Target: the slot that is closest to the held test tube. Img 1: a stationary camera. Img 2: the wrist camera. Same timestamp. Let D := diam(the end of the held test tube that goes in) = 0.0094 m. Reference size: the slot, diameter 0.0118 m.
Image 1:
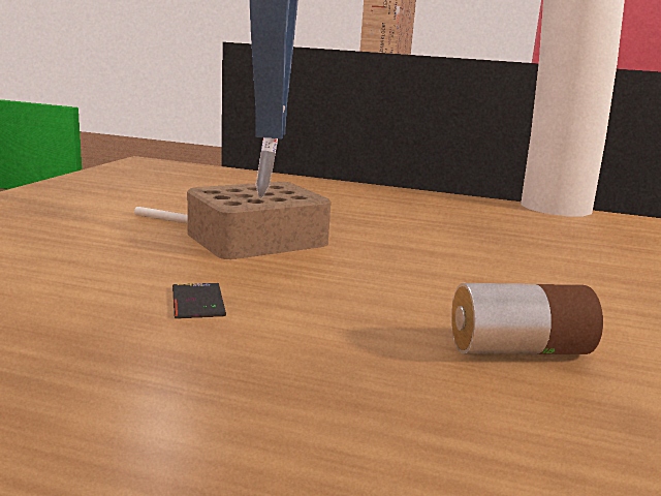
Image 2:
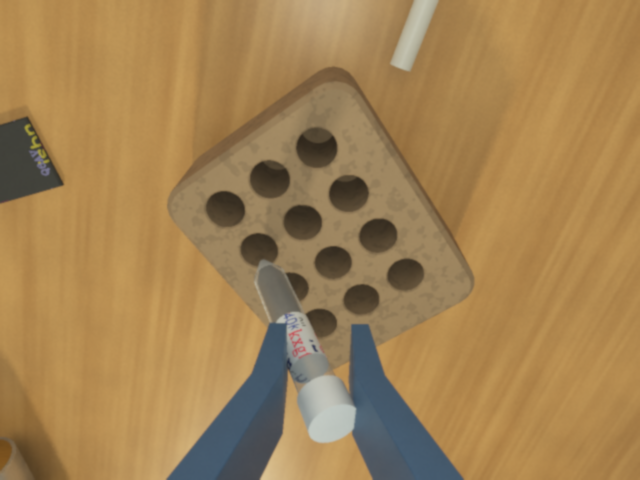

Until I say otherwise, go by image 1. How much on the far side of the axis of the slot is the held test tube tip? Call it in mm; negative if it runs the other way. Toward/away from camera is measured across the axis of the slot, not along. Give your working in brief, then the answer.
Image 1: tip at (260, 198), slot at (255, 201)
Image 2: tip at (263, 262), slot at (259, 250)
Let g be the gap along the axis, d the offset away from image 1's camera, and s the offset to the right in image 1
s ≈ 3.2 mm
In image 1 it looks 2.1 mm out along the axis: 0.97 g + 0.24 d = 2.1
In image 2 it looks 2.1 mm across the axis (right is positive): 0.92 d + 0.38 s = 2.1
Solving: g = 1.9 mm, d = 1.0 mm
So: 1.0
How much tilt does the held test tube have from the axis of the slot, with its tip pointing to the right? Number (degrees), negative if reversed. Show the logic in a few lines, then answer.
Tip at (260, 198)
30 mm back along its center line: (268, 153)
If it were straight, that would be at (261, 152)
The difference has a component of 6.4 px to the right
At about 1.53 px/mm, that's 6.4 / 1.53 = 4.2 mm
Its back end leans asin(4.2 / 30) = 8° that way, so its tip points to the left
So: -8
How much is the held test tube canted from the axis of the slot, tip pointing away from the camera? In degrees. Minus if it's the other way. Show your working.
If it were straight, the held test tube would be seen about 76° from end-on
It's seen about 95° from end-on
Its back end leans 95 - 76 = 19° further from the camera, so its tip points nearer to the camera
So: -19
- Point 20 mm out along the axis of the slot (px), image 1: (256, 171)
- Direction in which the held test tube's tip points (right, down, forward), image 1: [-0.17, 0.99, -0.03]
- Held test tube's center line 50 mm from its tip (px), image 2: (314, 379)
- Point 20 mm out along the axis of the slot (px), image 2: (250, 284)
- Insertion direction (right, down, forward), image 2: [0.01, -0.44, 0.90]
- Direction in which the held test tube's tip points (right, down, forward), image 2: [-0.33, -0.50, 0.80]
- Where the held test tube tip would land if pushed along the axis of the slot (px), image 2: (263, 259)
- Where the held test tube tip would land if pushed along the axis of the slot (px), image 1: (260, 201)
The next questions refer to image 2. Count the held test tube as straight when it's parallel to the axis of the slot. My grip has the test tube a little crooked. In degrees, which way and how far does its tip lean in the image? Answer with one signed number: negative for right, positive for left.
20°
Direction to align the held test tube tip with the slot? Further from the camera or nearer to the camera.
Nearer
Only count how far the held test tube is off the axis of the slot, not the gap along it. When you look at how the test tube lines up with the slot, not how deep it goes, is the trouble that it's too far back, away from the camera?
Yes
